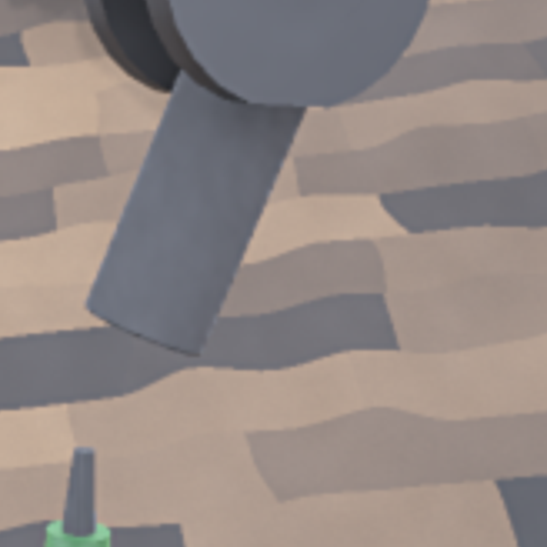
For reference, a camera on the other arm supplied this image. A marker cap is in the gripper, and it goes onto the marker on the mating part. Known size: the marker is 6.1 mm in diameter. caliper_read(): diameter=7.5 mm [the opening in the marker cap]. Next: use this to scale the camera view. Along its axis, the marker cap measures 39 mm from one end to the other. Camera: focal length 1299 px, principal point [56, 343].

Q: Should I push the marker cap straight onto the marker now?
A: No. Tilt the marker cap's back end 18° left and 5° closer to the camera, pivoting on its leading end. Shift the marker cap 4.1 mm left and 2.5 mm farther from the camera. Then slide it straight on.
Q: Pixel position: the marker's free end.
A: [84, 449]
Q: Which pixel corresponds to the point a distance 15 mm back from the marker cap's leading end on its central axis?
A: [214, 159]
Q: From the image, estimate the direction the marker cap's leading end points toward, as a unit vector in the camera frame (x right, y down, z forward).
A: [-0.38, 0.92, 0.14]
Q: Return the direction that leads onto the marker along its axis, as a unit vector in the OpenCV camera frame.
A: [-0.06, 0.97, 0.22]
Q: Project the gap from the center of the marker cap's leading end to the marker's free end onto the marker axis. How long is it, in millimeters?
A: 11.1 mm
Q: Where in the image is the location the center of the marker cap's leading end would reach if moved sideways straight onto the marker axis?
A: [93, 322]
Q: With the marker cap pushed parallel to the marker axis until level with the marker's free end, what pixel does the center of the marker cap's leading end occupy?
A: [131, 461]
